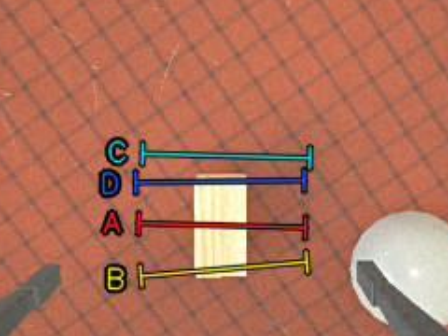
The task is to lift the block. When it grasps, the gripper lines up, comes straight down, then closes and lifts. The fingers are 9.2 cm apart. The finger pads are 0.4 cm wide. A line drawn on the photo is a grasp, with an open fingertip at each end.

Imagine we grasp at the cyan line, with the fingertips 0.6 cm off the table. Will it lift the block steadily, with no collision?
No.
